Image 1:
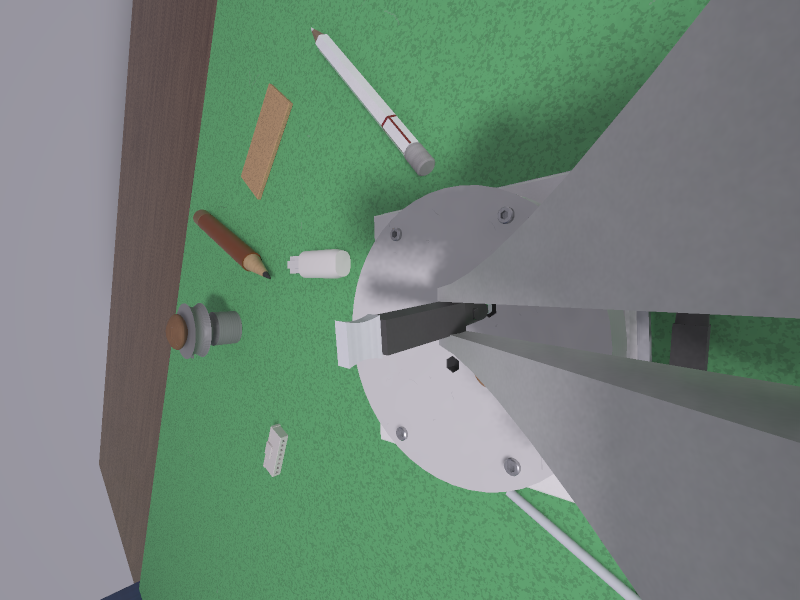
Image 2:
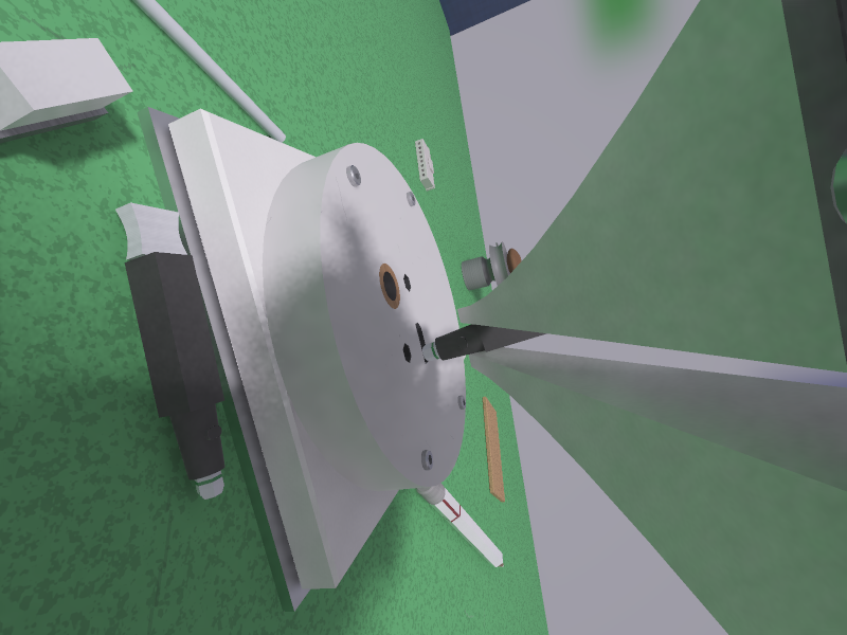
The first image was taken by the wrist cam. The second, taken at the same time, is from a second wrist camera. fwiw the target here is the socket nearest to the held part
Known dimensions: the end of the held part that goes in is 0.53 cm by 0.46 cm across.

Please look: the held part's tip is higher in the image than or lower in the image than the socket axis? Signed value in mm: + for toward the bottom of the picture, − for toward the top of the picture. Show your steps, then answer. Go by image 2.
Leading end at (424, 353), socket at (407, 353)
Gap along the axis ≈ 6.9 mm
Pushed straight in, it lands at (404, 358)
Its miss has a component of 4.3 px toward the bottom of the picture
Scale that way ≈ 3.2 px/mm
Offset = 4.3 / 3.2 = 1.3 mm
Final answer: +1.3

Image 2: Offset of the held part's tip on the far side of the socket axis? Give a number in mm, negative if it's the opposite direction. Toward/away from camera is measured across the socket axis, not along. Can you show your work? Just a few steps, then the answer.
Image 2: leading end at (424, 353), socket at (407, 353)
Image 1: leading end at (487, 307), socket at (488, 308)
Let g be the gap along the axis, d the offset away from image 2's camera, and s the offset downward in image 2
s ≈ 1.3 mm
In image 2 it looks 5.2 mm out along the axis: 0.93 g + 0.37 d = 5.2
In image 1 it looks 0.4 mm out along the axis: 0.51 g + 0.84 d - 0.21 s = 0.4
Solving: g = 7.0 mm, d = -3.4 mm
Final answer: -3.4

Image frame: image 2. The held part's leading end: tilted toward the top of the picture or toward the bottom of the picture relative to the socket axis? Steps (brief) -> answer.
Leading end at (424, 353)
20 mm back along its center line: (487, 334)
If it were straight, that would be at (488, 341)
The difference has a component of 7.2 px toward the top of the picture
At about 3.46 px/mm, that's 7.2 / 3.46 = 2.1 mm
Its rear end leans asin(2.1 / 20) = 6° that way, so its leading end points toward the bottom of the picture
Final answer: Down

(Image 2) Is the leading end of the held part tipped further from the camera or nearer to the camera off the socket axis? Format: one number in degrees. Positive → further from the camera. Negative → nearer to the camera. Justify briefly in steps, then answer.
If it were straight, the held part would be seen about 71° from end-on
It's seen about 73° from end-on
Its rear end leans 73 - 71 = 2° further from the camera, so its leading end points nearer to the camera
Final answer: -2
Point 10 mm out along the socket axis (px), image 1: (473, 309)
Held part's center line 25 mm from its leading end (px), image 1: (440, 319)
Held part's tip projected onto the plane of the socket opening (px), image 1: (497, 306)

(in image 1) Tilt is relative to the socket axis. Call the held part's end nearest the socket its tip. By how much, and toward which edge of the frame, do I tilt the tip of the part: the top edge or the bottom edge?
5° toward the bottom edge
